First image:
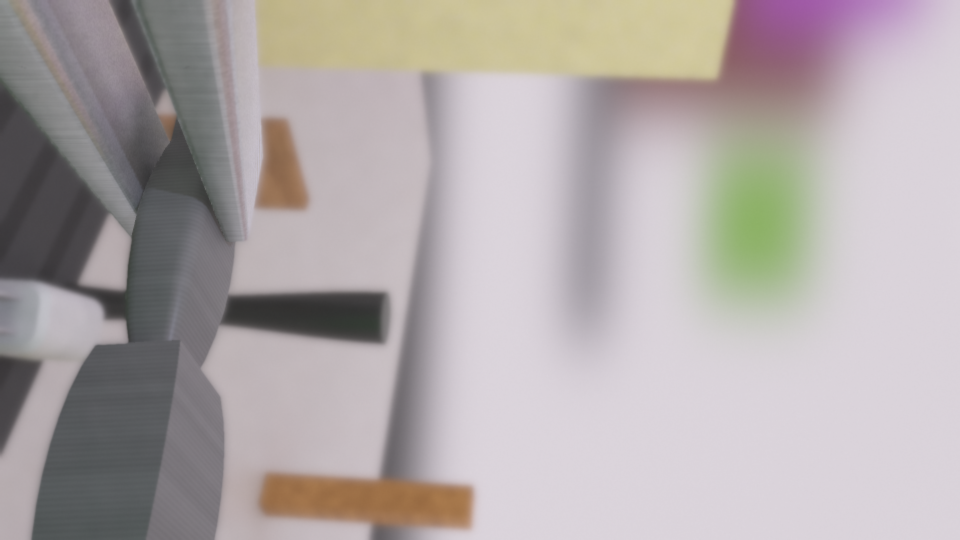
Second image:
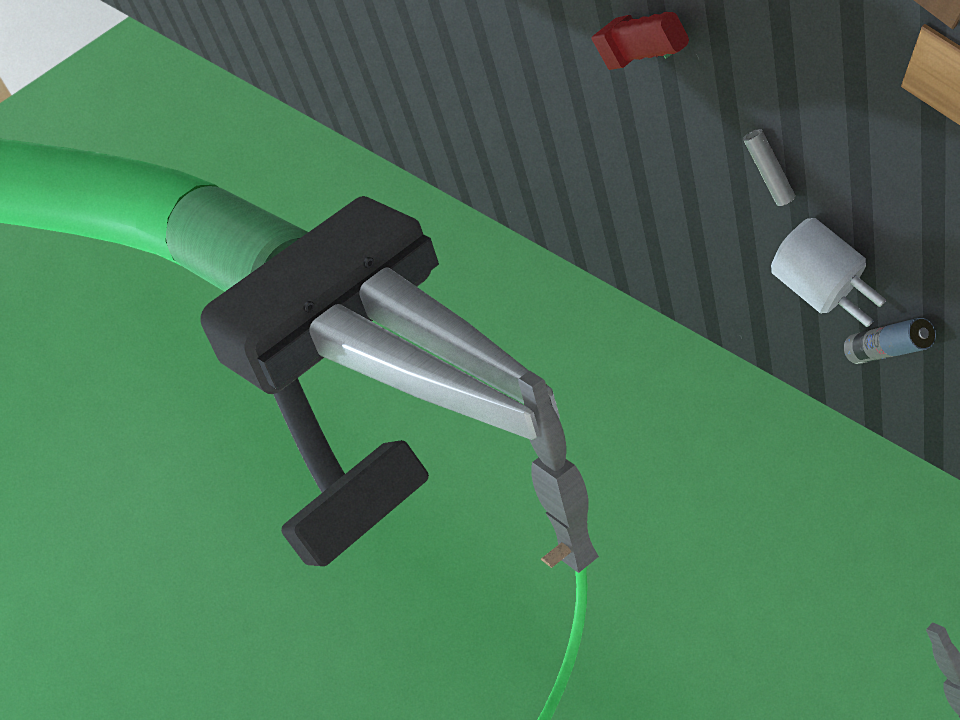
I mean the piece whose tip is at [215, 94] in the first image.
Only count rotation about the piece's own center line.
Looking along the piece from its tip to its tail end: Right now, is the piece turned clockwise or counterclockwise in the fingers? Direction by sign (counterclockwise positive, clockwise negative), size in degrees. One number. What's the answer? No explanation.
-4
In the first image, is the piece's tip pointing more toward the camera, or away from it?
away
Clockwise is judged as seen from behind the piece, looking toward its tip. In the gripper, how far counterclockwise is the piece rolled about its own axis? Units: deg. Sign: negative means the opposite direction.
4
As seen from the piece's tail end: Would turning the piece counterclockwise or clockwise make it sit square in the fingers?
clockwise
